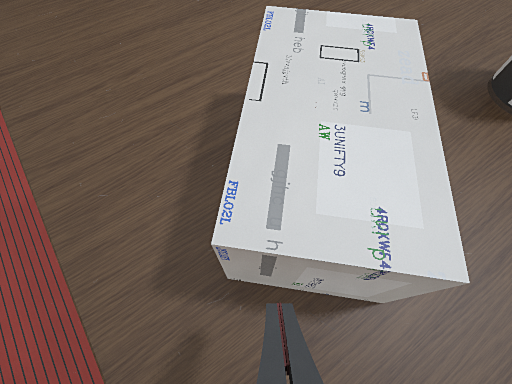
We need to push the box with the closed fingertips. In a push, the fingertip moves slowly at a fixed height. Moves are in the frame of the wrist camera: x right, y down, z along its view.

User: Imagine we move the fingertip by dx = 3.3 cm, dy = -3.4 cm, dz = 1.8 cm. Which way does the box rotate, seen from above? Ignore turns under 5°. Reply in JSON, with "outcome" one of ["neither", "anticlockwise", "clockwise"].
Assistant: {"outcome": "anticlockwise"}

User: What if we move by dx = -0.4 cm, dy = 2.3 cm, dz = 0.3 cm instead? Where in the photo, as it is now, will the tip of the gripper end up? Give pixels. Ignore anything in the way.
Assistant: [267, 359]

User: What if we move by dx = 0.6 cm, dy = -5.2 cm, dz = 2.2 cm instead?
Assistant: [286, 179]

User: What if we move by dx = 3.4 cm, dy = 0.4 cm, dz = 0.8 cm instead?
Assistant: [355, 309]

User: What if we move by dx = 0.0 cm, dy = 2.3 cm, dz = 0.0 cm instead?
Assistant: [278, 366]

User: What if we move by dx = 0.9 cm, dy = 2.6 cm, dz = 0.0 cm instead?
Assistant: [301, 373]

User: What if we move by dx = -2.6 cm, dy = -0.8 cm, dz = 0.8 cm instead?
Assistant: [215, 281]

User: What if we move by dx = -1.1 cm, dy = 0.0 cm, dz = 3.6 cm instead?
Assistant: [252, 278]
